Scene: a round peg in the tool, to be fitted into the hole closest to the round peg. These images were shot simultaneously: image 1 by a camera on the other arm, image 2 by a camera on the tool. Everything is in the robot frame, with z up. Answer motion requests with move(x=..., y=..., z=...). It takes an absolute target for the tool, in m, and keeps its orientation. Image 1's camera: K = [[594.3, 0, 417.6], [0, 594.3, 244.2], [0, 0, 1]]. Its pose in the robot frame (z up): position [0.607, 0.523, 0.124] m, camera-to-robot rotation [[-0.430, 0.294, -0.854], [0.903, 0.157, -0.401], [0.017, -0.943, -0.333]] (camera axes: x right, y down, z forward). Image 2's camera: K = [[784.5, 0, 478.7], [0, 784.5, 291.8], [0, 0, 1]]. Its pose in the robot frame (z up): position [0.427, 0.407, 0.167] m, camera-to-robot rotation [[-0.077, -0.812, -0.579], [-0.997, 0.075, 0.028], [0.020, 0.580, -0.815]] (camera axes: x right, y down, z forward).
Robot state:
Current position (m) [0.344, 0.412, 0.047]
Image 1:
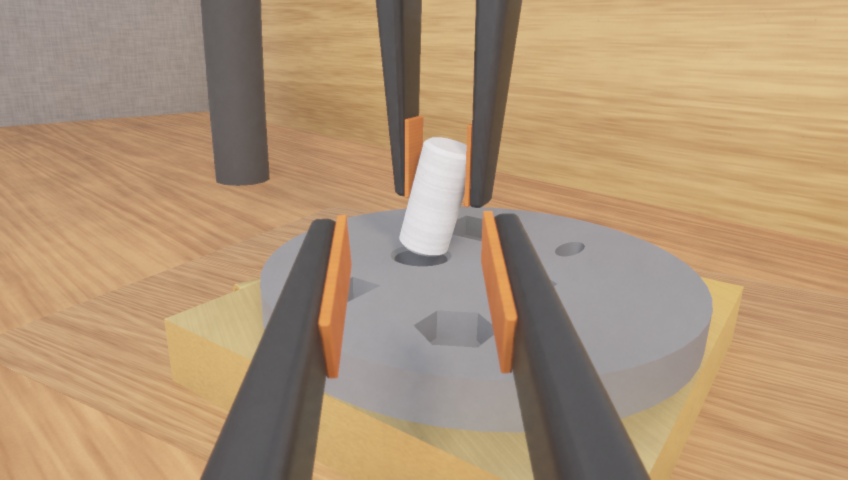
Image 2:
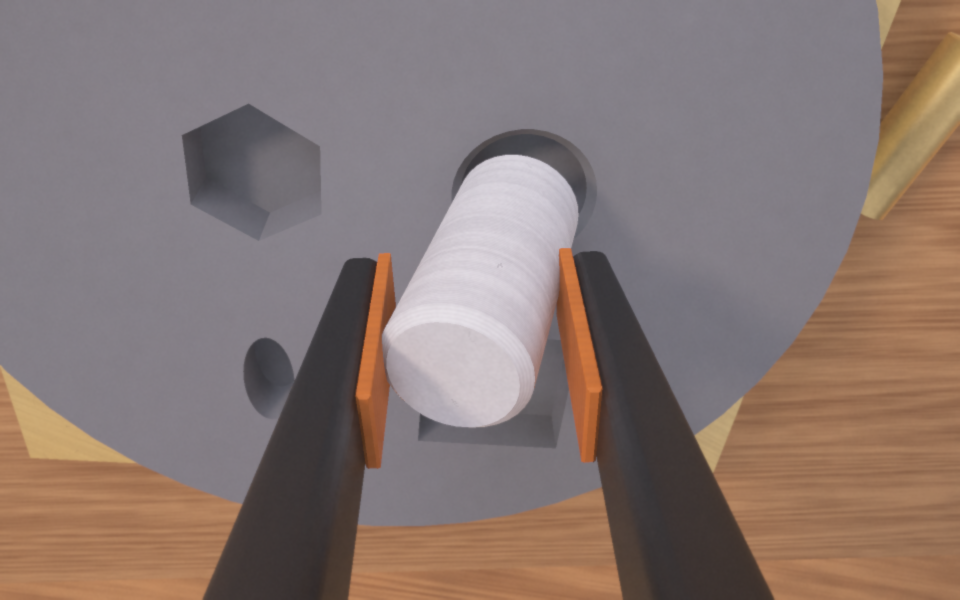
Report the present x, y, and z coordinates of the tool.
[0.344, 0.412, 0.047]

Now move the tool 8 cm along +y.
move(x=0.344, y=0.492, z=0.047)
